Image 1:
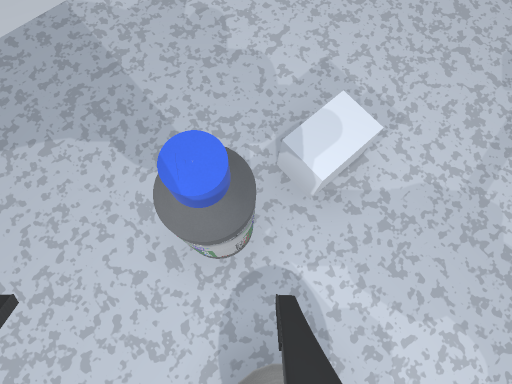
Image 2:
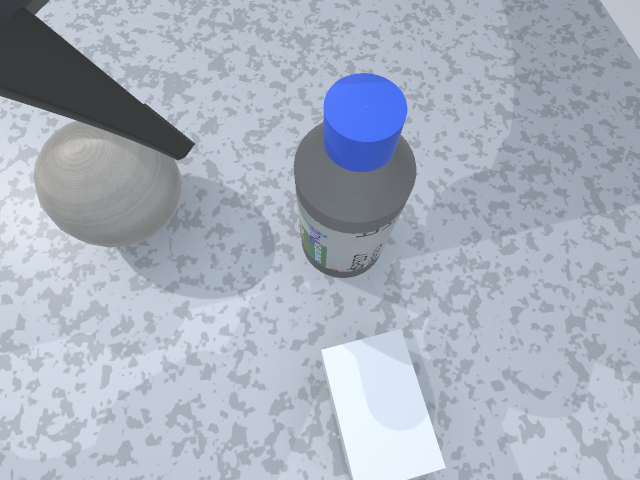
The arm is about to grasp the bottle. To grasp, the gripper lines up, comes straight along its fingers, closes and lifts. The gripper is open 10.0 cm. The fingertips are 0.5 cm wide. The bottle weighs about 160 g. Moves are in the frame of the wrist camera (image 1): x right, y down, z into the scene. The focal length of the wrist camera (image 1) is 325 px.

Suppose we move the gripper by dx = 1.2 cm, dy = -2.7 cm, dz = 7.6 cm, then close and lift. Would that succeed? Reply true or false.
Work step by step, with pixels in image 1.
Open fingertips: (126, 213) and (287, 214)
Their height above the table: 4.9 cm
Way in: clear.
The fingers overlap it by 3.2 cm from their tips.
Width at the pads: 5.1 cm
Once gripped, the pads press on it about 5° from head-on.
Weight: about 160 g
Center of mass: (212, 207)
The pads can hold that.
Answer: true
